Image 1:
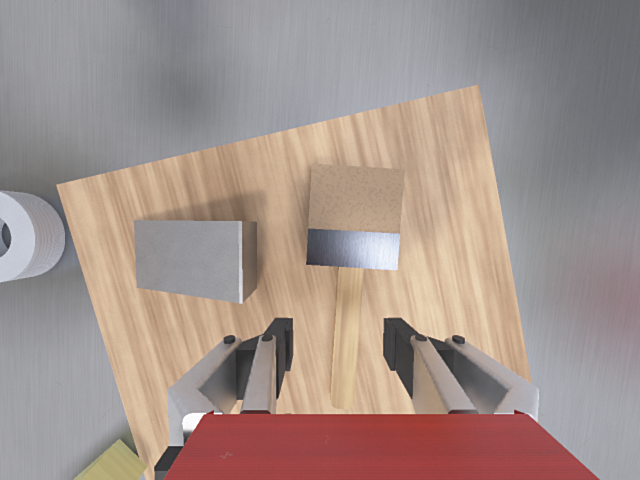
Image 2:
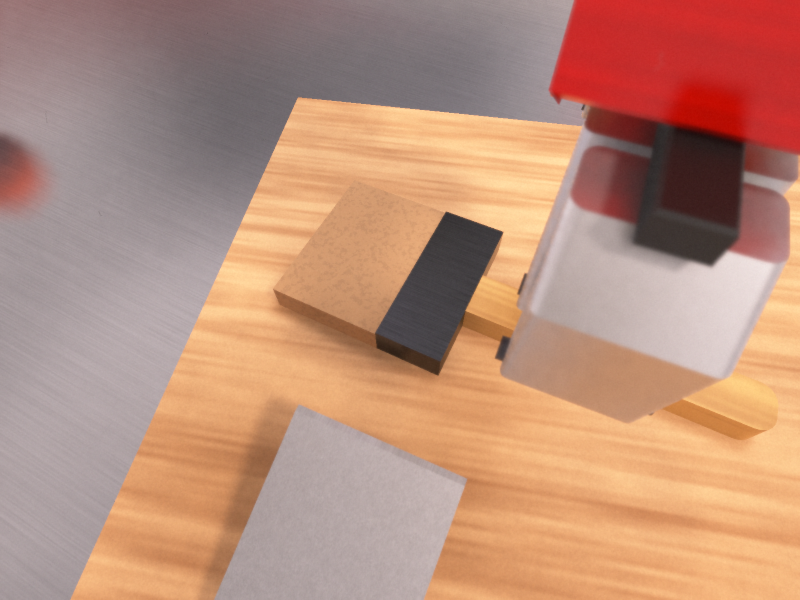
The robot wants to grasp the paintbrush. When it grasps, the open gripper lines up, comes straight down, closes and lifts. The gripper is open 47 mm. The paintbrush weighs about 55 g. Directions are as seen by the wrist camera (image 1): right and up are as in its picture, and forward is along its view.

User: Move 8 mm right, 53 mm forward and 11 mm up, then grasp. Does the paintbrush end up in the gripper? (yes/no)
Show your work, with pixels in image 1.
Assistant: Open fingertips: (312, 292) and (374, 292)
Their height above the table: 5 mm
Way in: clear.
The fingers overlap it by 7 mm from their tips.
Width at the pads: 19 mm
Once gripped, the pads press on it head-on.
Weight: about 55 g
Center of mass: (350, 258), 26 mm horizontally from the middle of where it's gripped
The pads can hold that.
Answer: yes

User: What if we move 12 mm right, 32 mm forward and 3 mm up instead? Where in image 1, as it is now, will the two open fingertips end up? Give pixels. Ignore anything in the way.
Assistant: (316, 312) and (387, 312)

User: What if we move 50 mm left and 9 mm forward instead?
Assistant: (206, 330) and (289, 330)
